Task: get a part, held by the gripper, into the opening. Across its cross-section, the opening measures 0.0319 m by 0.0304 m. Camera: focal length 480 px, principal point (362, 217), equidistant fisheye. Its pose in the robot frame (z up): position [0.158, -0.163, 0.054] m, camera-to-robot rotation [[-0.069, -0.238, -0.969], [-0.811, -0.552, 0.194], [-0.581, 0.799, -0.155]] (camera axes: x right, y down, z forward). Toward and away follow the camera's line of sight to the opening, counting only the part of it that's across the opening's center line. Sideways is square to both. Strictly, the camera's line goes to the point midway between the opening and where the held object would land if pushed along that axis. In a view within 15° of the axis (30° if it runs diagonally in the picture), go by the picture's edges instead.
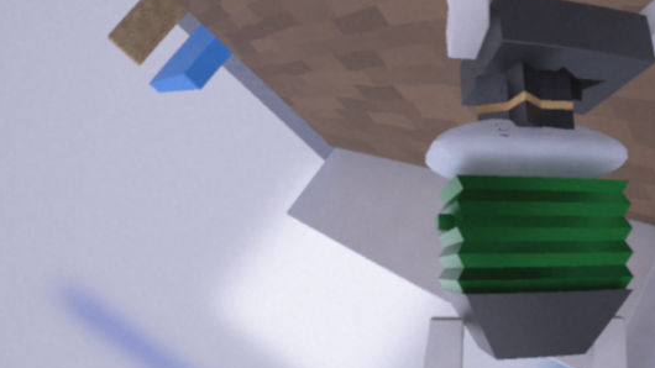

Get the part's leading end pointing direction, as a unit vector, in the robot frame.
[0.13, 0.56, -0.82]
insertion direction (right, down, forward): [0.02, -0.99, 0.12]
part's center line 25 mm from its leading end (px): (528, 159)
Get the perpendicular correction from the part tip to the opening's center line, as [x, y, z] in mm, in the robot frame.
[-13.2, -12.8, -10.5]
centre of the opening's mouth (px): (558, 87)
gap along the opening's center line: 3.4 mm
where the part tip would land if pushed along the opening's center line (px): (520, 67)
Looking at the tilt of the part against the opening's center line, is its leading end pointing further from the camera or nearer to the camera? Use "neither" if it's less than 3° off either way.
neither
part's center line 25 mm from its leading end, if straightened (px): (527, 159)
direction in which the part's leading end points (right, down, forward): [0.01, -0.99, 0.11]
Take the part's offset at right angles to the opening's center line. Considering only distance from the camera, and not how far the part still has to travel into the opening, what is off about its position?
It is too close to the camera
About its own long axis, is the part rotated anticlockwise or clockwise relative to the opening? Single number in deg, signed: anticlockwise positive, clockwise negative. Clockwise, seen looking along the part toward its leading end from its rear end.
2
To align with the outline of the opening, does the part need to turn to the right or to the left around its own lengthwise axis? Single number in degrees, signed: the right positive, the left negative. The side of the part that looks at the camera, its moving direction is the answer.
2
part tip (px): (521, 78)
